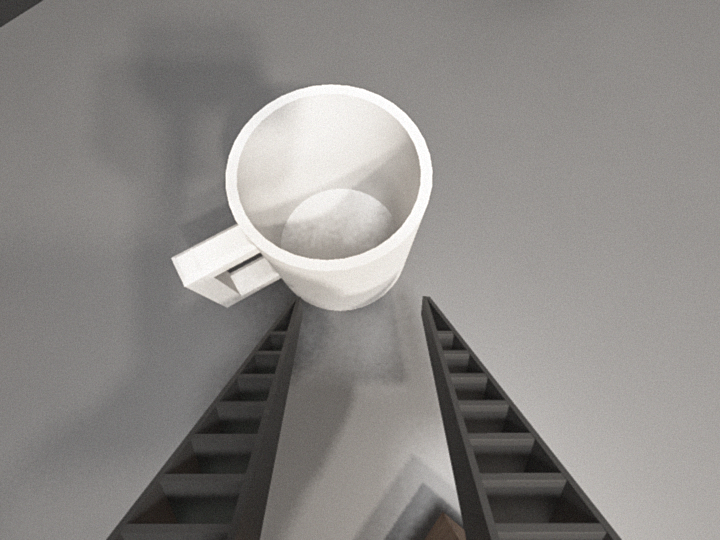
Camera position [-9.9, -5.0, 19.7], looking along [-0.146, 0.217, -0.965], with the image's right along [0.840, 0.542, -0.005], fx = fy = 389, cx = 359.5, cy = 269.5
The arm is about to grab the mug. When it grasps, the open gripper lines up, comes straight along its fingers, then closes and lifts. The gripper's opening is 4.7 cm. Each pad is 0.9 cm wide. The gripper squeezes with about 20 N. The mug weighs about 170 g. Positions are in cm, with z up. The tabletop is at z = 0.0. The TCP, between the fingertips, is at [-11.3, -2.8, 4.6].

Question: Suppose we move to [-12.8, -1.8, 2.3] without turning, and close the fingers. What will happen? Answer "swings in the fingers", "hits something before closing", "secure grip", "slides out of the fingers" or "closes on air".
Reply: hits something before closing

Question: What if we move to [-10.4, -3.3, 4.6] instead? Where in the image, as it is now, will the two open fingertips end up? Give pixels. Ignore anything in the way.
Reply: [315, 328] and [437, 328]

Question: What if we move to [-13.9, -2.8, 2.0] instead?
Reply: [266, 286] and [366, 286]

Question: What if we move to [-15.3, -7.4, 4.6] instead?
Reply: [147, 350] and [270, 349]
